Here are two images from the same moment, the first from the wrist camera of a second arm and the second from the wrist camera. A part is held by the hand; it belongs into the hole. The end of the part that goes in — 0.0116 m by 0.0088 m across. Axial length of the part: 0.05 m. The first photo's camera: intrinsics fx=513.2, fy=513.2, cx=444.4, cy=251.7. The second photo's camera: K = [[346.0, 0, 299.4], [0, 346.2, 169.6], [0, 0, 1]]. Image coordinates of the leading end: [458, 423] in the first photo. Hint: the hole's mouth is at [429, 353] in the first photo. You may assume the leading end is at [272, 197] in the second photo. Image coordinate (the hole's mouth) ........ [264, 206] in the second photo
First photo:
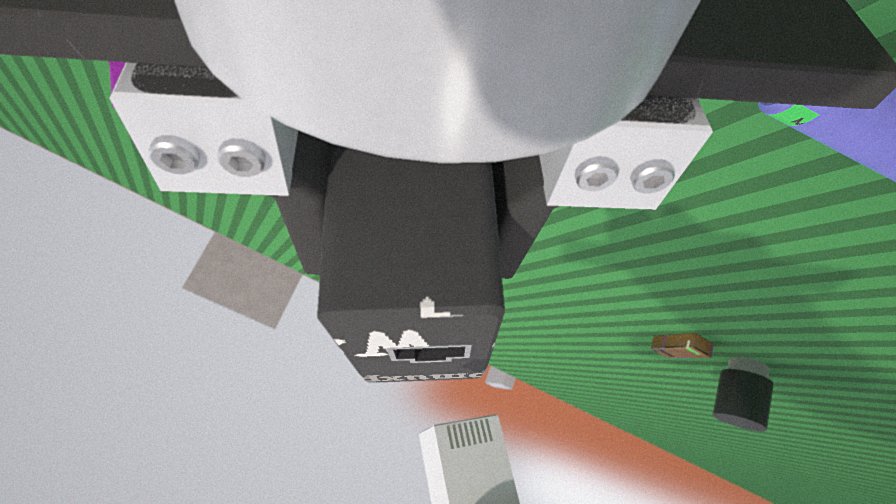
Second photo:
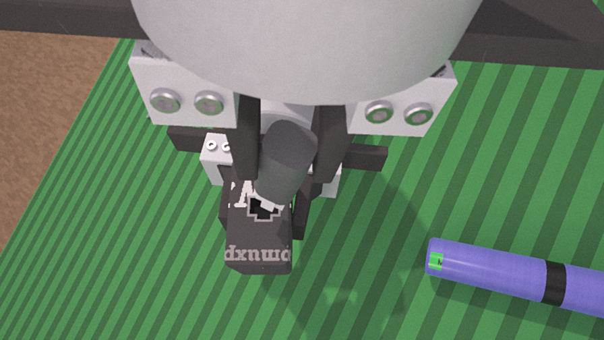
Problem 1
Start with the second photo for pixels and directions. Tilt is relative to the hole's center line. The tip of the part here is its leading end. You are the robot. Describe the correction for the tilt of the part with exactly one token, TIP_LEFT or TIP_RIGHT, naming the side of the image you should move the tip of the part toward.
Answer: TIP_RIGHT
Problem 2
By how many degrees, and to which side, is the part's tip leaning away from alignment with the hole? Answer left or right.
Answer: 9 degrees, left
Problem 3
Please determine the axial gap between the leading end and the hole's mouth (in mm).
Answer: 12 mm
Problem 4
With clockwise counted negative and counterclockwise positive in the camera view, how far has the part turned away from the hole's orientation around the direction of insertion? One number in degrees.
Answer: -24°
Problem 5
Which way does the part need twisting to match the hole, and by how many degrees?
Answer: Counterclockwise, 24°
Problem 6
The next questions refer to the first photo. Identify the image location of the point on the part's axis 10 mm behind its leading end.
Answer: [472, 488]
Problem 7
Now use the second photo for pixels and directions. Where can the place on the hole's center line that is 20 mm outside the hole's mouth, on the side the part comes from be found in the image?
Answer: [258, 191]
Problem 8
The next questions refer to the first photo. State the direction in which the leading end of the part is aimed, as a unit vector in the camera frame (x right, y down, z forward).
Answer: [-0.21, -0.88, 0.42]
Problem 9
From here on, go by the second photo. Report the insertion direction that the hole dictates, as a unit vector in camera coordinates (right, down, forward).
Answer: [0.00, 0.36, 0.93]
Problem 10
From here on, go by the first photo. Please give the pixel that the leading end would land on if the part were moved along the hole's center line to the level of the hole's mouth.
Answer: [454, 351]
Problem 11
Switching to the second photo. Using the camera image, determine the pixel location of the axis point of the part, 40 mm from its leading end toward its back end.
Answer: [285, 158]
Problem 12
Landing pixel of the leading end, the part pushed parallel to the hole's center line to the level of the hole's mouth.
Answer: [274, 205]
